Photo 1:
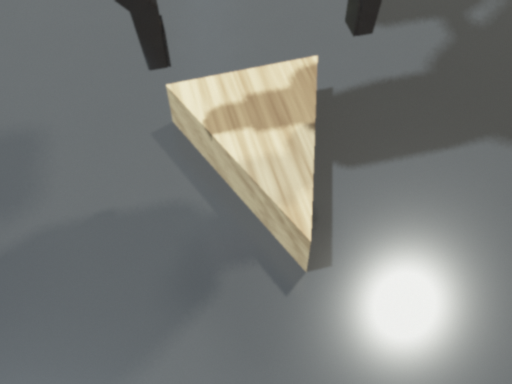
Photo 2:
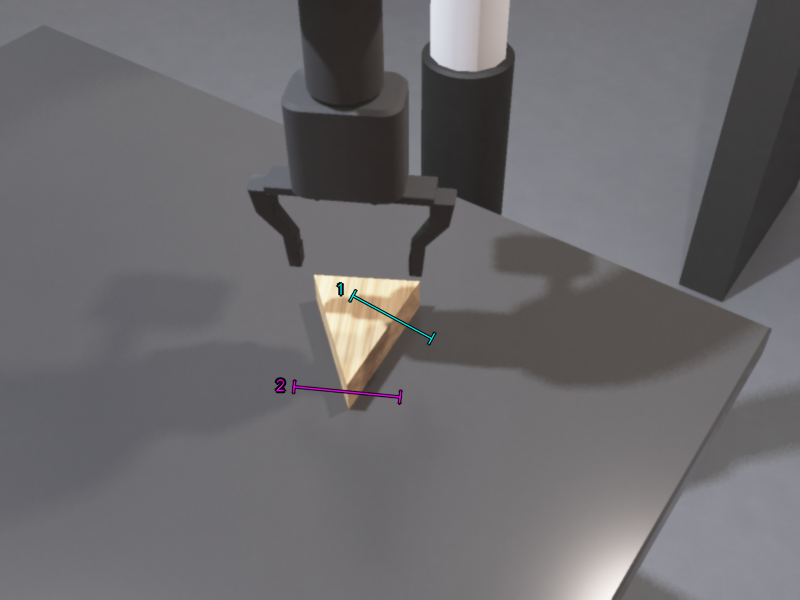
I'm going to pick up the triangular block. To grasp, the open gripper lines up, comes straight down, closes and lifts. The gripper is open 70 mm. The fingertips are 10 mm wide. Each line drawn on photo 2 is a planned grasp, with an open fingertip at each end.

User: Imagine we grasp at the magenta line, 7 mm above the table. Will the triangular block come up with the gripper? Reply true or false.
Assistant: true
